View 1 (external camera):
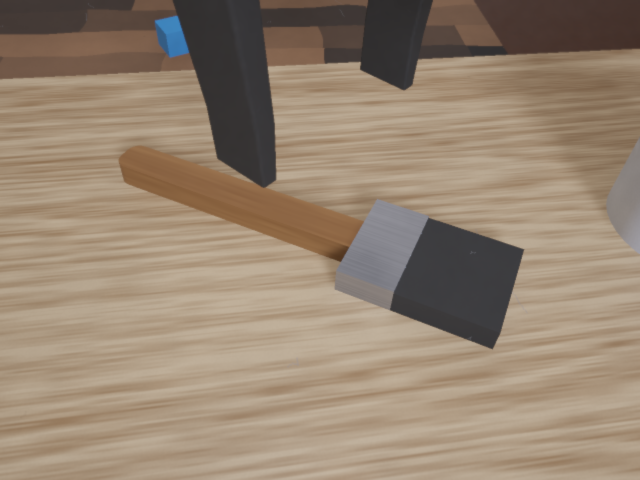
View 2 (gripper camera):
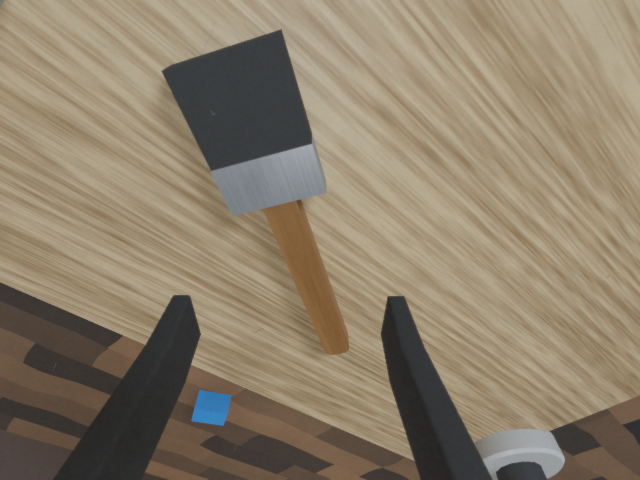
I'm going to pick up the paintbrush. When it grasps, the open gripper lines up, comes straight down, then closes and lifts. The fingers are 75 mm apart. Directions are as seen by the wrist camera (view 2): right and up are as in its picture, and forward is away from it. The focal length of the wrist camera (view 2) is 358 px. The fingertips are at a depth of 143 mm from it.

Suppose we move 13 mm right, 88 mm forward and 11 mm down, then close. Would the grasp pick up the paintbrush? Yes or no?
Yes

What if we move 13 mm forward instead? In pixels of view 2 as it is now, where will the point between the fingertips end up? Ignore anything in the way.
(292, 310)

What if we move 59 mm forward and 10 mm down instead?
(299, 312)

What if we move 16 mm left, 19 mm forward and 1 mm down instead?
(257, 309)

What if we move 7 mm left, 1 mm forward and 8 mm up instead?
(273, 297)

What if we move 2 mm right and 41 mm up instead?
(294, 214)

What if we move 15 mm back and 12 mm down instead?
(286, 359)

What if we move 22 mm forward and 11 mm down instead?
(294, 329)

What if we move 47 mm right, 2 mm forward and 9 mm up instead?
(405, 292)
